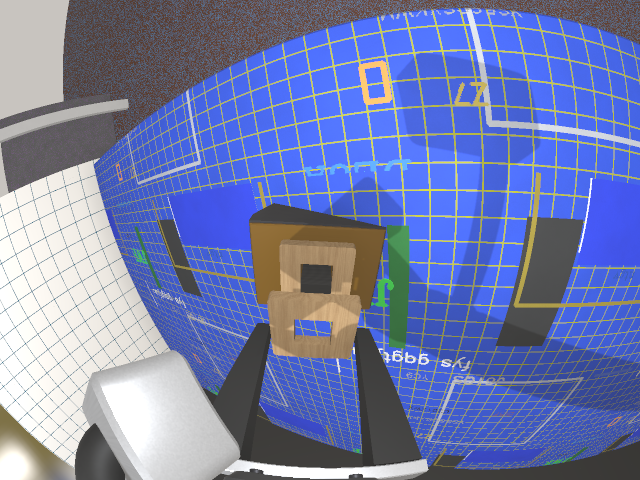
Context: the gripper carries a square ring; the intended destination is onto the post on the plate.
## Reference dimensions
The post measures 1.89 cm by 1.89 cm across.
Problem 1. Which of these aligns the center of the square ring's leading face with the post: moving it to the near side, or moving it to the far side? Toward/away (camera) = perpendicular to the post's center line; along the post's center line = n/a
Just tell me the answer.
near side

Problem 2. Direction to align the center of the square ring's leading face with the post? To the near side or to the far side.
near side

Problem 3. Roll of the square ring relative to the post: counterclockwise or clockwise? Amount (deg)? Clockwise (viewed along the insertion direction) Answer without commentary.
0.0°

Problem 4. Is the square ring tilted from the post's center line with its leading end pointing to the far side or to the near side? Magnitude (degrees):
0.0°

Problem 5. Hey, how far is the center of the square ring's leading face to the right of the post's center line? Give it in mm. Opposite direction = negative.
-0.4

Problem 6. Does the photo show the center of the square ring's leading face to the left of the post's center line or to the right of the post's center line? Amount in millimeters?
left, 0.4 mm

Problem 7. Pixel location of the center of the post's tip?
(315, 296)

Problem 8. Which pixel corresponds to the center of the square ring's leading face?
(313, 324)

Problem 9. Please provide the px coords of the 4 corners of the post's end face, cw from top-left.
(300, 283), (331, 285), (329, 308), (300, 306)

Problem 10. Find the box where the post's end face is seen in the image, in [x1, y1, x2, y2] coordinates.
[300, 283, 331, 308]

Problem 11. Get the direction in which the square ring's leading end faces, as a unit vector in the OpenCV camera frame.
[0.02, -0.47, 0.88]

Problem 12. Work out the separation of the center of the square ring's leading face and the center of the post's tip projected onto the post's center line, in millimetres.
15.5 mm

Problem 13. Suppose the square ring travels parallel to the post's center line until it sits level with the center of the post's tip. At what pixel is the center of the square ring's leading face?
(314, 307)

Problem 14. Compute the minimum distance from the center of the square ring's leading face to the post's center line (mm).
9.2 mm
